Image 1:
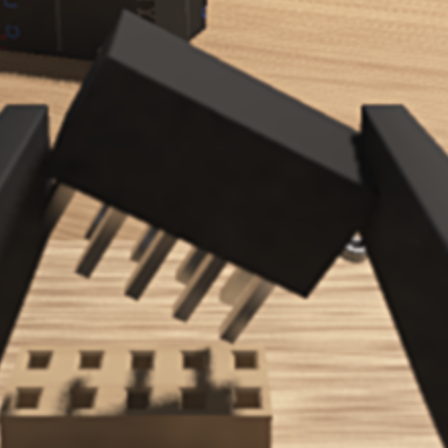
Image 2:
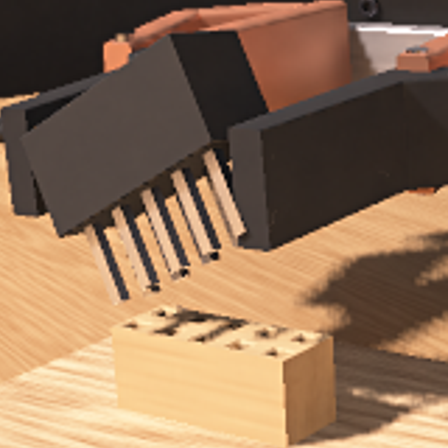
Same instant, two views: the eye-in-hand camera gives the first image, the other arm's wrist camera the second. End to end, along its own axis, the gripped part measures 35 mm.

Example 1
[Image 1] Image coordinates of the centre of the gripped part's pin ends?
(134, 274)
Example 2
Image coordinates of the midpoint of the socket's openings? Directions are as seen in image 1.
(139, 378)
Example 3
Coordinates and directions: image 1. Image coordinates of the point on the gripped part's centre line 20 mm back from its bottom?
(197, 177)
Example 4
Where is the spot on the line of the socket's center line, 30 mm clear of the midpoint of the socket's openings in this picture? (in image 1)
(134, 198)
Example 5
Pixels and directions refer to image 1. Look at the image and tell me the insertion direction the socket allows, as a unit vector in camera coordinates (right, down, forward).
[0.00, 0.96, 0.28]
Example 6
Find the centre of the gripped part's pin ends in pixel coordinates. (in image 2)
(196, 265)
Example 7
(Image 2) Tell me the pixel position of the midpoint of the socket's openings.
(219, 331)
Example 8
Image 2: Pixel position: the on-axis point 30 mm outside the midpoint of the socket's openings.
(208, 165)
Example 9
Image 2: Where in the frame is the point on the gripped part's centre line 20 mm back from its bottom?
(154, 159)
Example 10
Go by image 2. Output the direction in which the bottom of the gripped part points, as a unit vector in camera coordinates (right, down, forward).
[0.38, 0.92, -0.03]
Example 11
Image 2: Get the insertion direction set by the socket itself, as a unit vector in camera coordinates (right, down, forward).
[0.03, 0.94, 0.34]
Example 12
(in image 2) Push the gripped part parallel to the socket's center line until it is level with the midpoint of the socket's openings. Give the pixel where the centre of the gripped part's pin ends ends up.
(201, 341)
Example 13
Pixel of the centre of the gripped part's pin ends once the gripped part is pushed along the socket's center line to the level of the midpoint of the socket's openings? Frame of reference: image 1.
(136, 351)
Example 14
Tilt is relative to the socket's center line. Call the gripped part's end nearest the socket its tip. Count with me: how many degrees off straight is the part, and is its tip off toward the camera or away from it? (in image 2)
24 degrees, toward the camera.
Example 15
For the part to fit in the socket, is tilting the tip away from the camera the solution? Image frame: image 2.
Yes
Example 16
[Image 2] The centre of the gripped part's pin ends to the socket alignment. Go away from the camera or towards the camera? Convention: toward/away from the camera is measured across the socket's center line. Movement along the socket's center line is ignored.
Away
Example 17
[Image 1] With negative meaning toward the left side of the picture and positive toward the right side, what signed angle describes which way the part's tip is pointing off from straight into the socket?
-28°
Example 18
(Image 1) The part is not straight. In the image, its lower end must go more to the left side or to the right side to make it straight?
right
